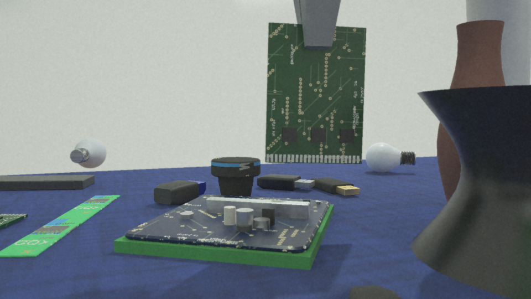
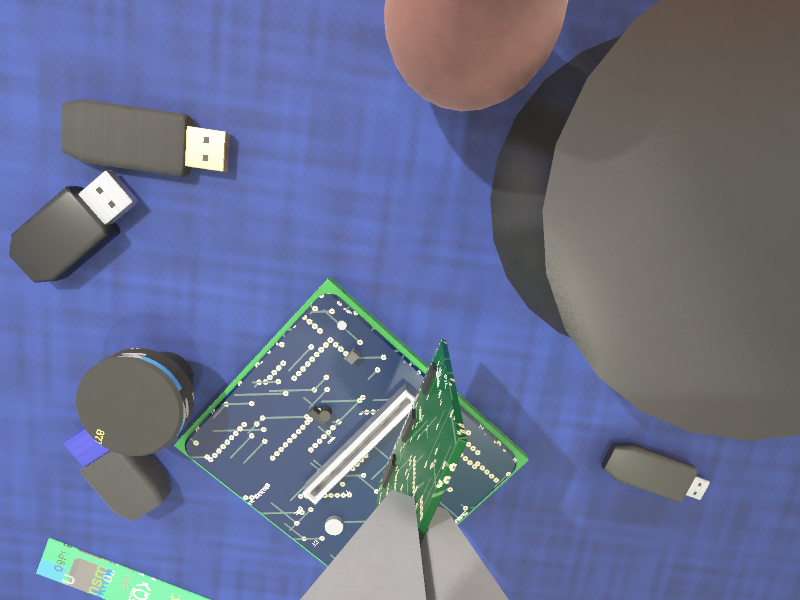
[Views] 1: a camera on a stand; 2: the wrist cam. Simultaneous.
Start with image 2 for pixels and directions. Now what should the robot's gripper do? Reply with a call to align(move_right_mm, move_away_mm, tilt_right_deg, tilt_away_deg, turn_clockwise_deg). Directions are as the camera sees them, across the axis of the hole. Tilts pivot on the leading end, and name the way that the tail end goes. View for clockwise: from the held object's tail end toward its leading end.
align(-15.1, 23.1, 2, 2, 21)
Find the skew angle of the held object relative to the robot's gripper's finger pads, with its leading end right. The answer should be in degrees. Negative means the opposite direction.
+2
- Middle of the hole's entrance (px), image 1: (257, 200)
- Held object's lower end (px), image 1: (313, 163)
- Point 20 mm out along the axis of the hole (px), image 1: (257, 160)
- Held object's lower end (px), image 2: (411, 412)
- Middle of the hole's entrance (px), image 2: (359, 449)
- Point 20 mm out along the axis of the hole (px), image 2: (353, 482)
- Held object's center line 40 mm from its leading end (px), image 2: (409, 484)
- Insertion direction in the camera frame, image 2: [0.00, -0.23, 0.97]
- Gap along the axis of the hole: 19.0 mm
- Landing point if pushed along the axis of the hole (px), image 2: (411, 387)
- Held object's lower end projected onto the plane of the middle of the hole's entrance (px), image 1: (313, 202)
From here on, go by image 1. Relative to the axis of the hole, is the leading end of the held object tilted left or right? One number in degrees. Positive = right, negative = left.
-1
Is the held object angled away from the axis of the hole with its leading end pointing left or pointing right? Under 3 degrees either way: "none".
none
